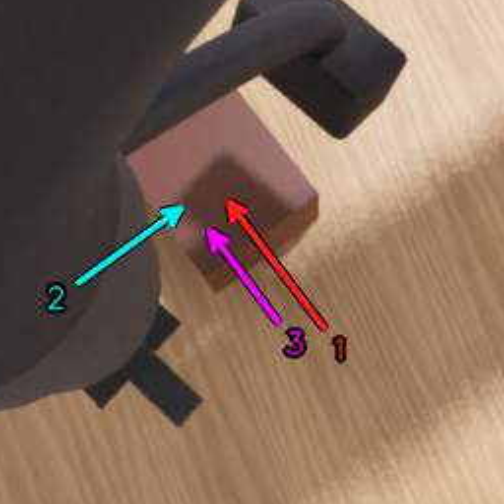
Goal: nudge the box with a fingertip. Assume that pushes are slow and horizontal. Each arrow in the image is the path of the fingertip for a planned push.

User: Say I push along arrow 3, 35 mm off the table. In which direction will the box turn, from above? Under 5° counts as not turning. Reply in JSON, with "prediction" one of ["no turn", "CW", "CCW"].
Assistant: {"prediction": "CW"}

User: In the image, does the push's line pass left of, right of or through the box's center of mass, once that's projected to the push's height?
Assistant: Left of it

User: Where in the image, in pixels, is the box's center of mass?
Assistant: [219, 186]

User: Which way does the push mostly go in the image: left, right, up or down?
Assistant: up

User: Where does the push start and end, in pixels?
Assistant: From [277, 321] to [210, 232]
